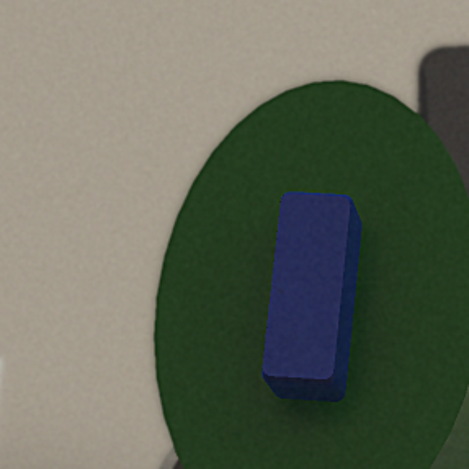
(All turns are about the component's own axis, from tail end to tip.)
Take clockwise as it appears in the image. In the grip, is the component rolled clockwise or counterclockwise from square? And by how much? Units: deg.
clockwise, 10°
